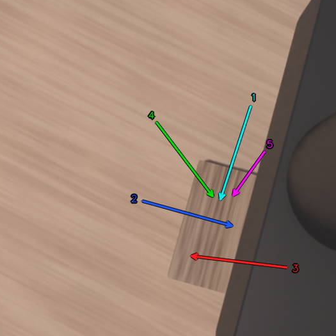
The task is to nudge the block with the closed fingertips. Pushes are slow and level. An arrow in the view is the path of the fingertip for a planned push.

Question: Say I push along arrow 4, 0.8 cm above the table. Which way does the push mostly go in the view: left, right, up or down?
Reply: down

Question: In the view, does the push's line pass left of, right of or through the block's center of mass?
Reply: Right of it

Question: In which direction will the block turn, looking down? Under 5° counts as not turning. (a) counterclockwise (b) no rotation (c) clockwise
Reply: c
